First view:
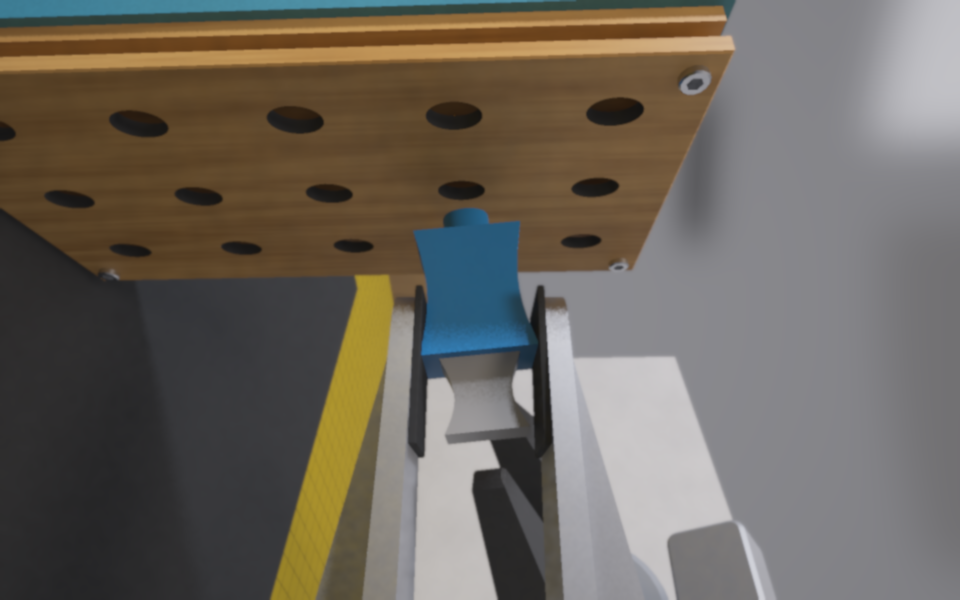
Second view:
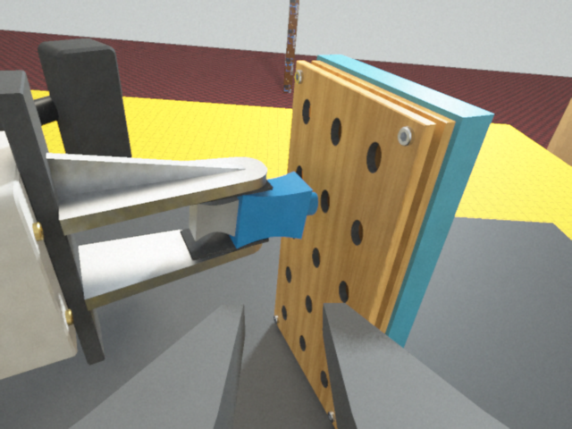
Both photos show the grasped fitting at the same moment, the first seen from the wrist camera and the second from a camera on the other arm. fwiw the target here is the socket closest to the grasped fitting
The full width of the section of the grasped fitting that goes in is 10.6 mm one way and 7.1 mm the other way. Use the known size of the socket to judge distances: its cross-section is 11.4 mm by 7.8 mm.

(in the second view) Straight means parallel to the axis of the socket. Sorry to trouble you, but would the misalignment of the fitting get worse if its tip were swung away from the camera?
Yes
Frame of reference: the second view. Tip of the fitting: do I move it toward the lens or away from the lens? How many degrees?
Toward the lens, 3.1°
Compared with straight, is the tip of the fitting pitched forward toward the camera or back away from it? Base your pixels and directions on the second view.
The tip is pitched back away from the camera.
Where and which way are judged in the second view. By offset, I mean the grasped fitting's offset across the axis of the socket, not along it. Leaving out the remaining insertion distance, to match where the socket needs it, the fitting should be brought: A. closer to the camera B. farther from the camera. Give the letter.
B
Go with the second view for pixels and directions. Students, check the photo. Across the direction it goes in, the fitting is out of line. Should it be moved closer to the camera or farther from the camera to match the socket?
Farther
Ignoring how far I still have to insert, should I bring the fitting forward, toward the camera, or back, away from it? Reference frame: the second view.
I should bring it back.
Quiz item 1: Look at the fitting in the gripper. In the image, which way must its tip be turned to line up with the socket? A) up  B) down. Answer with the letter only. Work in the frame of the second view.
A
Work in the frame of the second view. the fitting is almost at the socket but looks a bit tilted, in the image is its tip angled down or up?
its tip is angled down.
